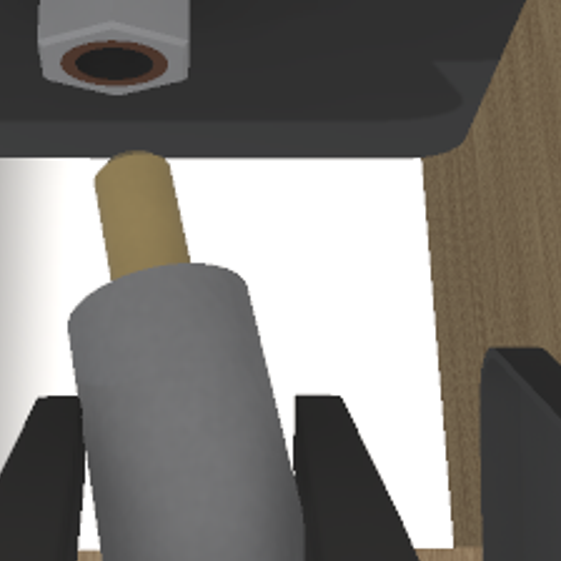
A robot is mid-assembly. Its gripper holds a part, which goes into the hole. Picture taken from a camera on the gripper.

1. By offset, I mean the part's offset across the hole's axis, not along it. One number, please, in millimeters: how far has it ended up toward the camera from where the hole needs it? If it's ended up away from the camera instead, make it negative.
+1.0 mm

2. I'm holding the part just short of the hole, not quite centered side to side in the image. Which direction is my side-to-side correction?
Leftward.

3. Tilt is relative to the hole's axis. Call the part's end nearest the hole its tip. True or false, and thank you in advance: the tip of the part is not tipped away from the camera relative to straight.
False

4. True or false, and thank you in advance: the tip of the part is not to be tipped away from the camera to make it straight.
True

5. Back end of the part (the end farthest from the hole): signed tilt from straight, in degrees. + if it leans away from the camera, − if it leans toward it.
-11°

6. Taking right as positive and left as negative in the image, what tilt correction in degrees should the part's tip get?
11°
